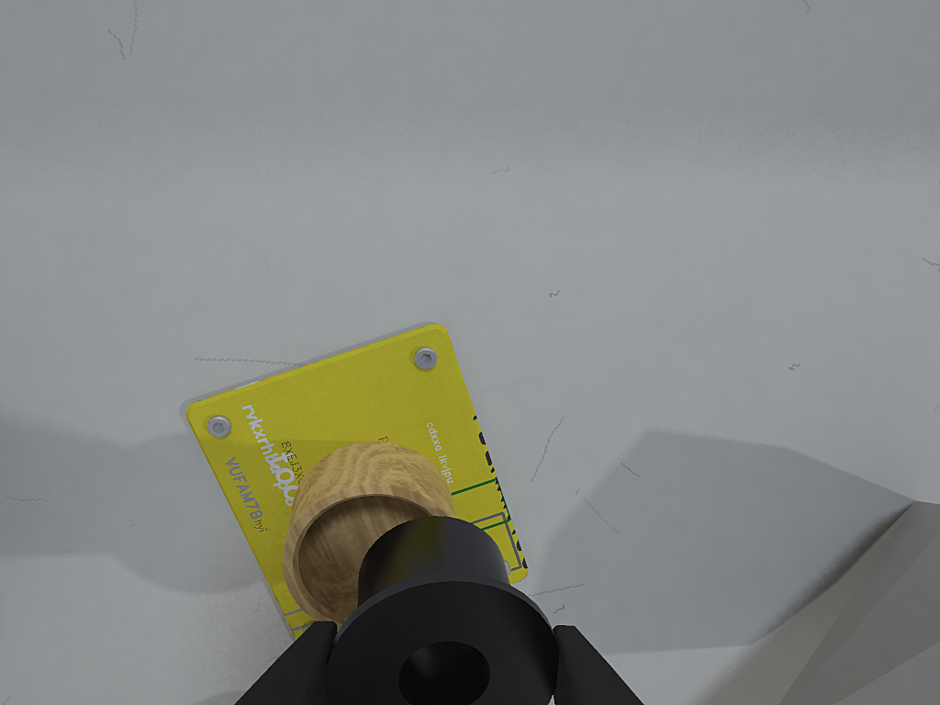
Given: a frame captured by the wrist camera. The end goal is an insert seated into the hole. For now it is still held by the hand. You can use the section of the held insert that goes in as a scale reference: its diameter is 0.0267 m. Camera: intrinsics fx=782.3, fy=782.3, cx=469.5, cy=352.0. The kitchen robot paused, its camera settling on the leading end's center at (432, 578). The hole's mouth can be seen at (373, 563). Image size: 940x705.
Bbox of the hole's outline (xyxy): [297, 498, 447, 624]
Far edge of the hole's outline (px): (377, 623)
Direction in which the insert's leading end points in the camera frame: [-0.12, -0.37, 0.92]
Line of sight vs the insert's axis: 38°
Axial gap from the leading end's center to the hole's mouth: 2.9 mm
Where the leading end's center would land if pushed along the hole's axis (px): (431, 569)
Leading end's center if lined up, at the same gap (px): (373, 572)
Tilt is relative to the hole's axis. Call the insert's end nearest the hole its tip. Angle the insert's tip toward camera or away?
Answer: away
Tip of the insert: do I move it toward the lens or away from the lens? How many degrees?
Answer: Away from the lens, 2°
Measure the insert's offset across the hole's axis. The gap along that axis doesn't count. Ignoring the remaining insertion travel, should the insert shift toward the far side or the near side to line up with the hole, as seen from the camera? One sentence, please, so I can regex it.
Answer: It should shift toward the near side.
